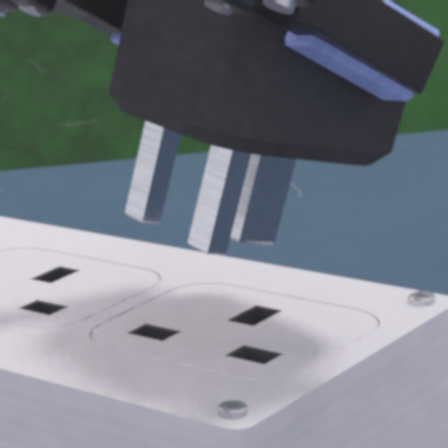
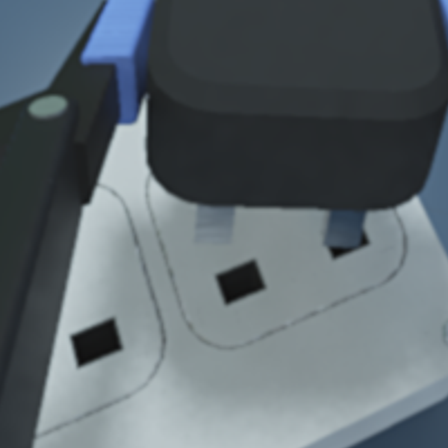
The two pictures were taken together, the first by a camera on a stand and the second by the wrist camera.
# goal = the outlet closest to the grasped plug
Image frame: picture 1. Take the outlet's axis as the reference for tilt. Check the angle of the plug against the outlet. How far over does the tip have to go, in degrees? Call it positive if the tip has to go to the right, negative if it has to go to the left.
+14°
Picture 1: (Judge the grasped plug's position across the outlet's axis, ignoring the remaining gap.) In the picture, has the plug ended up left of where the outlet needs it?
Yes
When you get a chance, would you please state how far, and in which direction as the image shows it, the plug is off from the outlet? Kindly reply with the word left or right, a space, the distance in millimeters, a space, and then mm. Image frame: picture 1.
left 2.8 mm
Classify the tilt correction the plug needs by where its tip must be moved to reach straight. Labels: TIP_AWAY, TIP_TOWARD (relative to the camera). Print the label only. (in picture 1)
TIP_AWAY
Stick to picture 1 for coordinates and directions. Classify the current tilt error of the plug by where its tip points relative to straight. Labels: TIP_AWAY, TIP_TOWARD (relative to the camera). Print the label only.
TIP_TOWARD
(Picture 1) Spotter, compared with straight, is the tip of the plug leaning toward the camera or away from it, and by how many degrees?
Toward the camera, 7°
